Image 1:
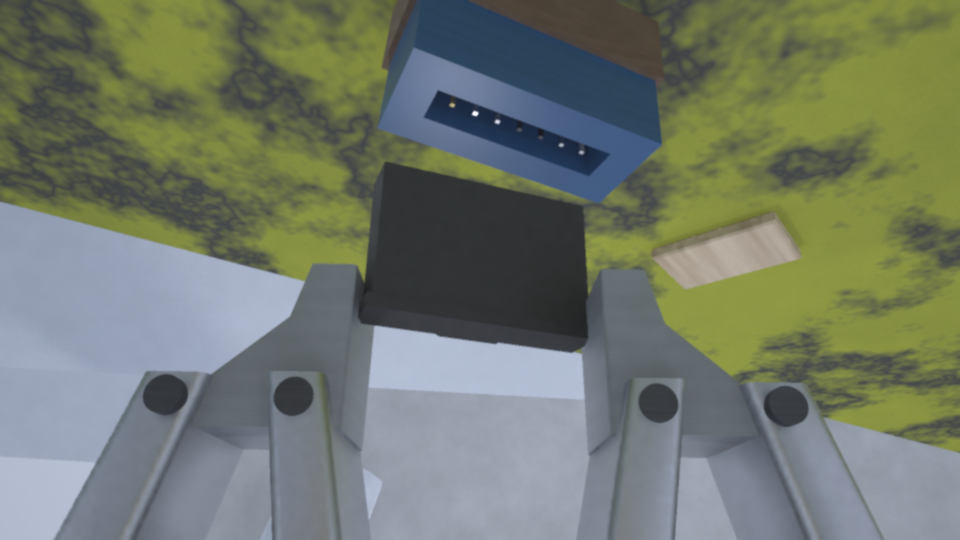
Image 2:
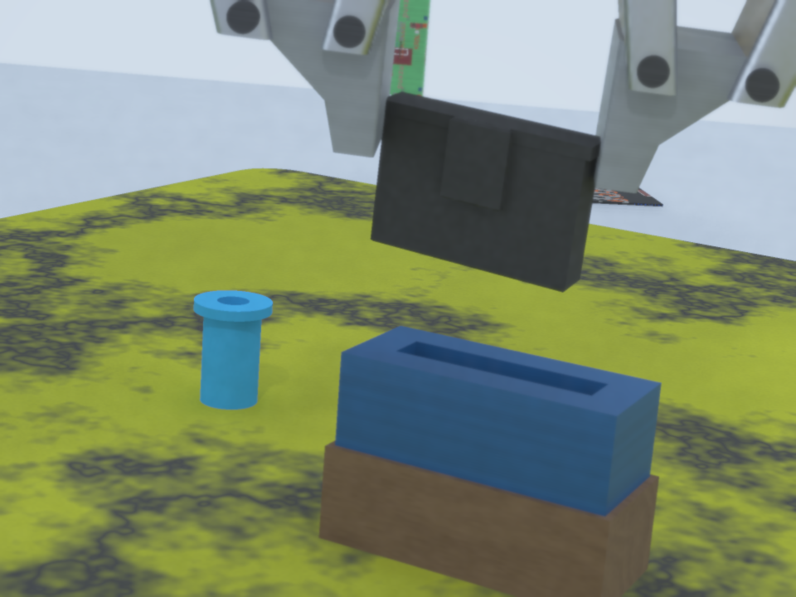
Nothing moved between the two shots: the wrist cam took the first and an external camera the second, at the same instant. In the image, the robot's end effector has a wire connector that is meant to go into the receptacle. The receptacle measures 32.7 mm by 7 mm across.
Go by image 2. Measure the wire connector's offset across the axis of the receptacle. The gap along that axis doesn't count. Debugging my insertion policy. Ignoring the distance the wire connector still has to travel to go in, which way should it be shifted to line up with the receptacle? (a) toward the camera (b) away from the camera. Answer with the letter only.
a
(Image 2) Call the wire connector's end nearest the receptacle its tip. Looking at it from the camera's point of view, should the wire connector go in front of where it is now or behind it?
front
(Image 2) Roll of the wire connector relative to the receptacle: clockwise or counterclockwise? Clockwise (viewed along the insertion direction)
Counterclockwise
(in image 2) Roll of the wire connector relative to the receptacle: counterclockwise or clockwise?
Counterclockwise
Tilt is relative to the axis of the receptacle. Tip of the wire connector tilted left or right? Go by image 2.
Left
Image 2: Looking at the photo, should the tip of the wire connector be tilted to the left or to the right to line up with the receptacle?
To the right.
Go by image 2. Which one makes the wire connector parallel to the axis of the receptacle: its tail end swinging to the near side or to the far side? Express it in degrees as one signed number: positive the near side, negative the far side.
-6
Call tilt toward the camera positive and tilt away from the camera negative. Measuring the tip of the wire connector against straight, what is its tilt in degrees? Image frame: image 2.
-6°
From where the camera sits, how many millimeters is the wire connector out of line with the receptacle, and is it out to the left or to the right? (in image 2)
5.6 mm, to the left
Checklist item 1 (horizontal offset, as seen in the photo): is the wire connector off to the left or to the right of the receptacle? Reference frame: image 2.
Left
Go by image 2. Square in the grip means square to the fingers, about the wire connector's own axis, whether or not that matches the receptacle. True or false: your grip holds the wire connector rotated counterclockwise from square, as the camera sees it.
False
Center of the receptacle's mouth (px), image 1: (519, 136)
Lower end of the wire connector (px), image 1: (481, 194)
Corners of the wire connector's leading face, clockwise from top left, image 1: (384, 159), (583, 204), (563, 223), (374, 182)
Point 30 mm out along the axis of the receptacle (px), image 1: (512, 288)
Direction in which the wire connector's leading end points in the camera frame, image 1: [0.02, -0.91, 0.41]
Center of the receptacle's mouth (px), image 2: (500, 367)
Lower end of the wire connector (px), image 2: (473, 260)
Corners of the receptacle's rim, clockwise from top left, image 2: (395, 351), (416, 341), (608, 384), (591, 395)
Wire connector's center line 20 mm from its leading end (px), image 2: (490, 135)
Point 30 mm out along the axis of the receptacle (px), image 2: (518, 175)
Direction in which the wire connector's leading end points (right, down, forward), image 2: [-0.11, 0.93, 0.36]
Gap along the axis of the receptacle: 15.5 mm
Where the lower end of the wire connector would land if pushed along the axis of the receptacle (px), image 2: (464, 357)
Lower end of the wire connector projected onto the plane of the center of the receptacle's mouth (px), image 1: (487, 120)
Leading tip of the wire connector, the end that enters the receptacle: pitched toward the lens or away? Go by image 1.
Toward the lens
